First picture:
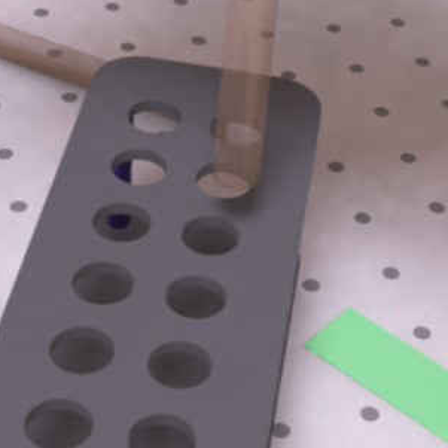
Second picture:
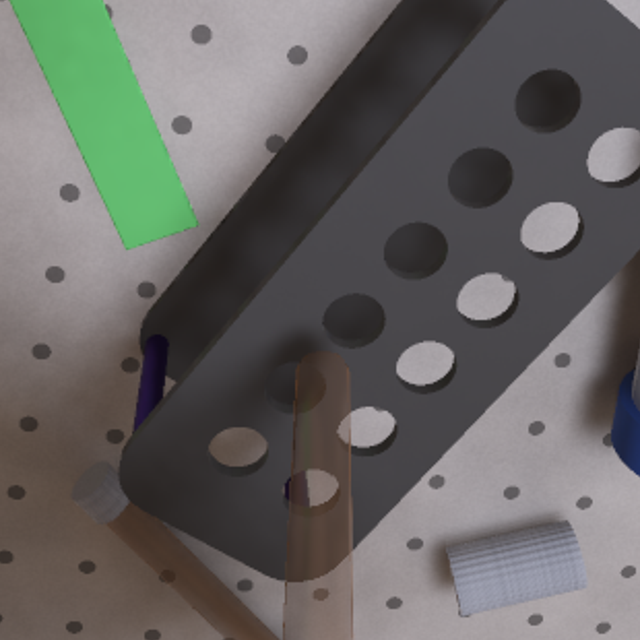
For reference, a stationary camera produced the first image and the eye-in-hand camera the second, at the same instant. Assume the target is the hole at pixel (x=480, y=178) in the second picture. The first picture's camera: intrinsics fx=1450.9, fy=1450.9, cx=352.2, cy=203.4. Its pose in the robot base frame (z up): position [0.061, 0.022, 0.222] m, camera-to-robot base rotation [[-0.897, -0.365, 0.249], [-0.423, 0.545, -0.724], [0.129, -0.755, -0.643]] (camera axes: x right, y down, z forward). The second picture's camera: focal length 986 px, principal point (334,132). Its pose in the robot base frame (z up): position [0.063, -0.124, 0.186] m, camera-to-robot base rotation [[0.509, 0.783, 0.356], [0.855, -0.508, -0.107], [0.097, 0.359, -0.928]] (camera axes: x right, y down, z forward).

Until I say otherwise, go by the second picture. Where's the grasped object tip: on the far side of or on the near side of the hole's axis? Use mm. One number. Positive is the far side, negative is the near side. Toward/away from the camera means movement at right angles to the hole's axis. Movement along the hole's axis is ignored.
+19.0
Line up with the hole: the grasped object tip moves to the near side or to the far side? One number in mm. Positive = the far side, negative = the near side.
-19.0
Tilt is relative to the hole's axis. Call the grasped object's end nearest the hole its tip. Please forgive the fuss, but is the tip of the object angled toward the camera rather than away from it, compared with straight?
Yes
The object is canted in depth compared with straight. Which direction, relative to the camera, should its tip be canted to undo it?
Away from the camera
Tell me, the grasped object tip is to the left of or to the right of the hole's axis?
Left
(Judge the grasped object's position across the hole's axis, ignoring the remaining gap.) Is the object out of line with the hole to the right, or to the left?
left
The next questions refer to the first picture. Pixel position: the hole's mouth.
(179,364)
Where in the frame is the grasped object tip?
(235,179)
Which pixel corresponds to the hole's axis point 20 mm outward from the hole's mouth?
(186,276)
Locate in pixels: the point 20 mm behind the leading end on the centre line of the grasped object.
(245,79)
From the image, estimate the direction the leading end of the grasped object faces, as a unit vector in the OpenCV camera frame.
[-0.12, 0.86, 0.49]
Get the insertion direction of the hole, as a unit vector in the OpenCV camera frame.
[-0.13, 0.75, 0.64]
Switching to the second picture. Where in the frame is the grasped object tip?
(322,368)
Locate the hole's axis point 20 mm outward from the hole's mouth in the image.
(513,235)
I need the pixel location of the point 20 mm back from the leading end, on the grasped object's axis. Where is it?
(321,468)
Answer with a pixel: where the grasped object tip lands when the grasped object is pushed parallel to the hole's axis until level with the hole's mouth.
(318,337)
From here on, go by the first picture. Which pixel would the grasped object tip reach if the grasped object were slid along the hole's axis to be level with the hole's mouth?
(231,217)
